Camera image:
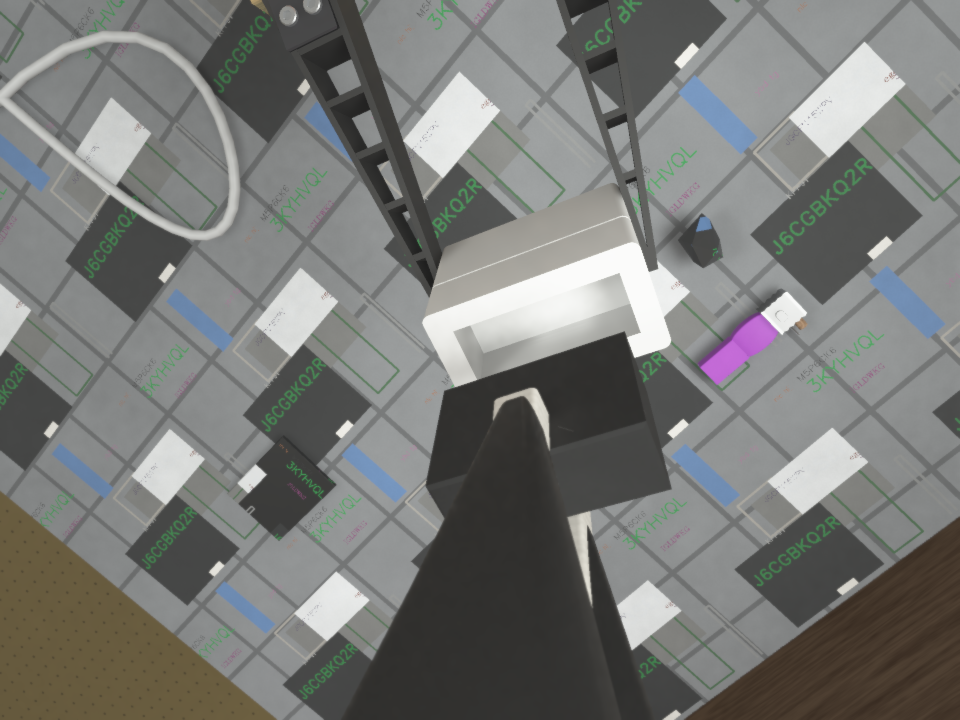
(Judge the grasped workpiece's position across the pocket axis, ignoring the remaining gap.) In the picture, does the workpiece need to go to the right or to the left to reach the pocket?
It needs to go to the right.

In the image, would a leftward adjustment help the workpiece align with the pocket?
No

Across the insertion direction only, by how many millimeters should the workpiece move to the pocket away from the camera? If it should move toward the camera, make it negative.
-3.3 mm
